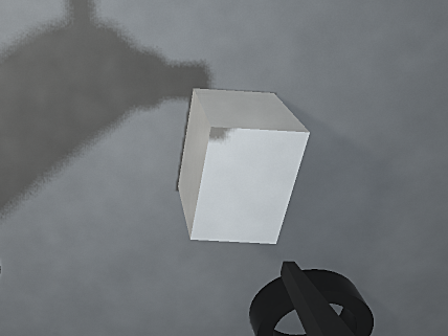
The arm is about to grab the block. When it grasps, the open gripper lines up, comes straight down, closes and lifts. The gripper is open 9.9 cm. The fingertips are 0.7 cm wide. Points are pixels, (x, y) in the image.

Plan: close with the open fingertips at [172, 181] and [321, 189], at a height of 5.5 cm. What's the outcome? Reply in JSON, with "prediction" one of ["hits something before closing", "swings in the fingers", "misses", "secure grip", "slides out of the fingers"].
{"prediction": "secure grip"}
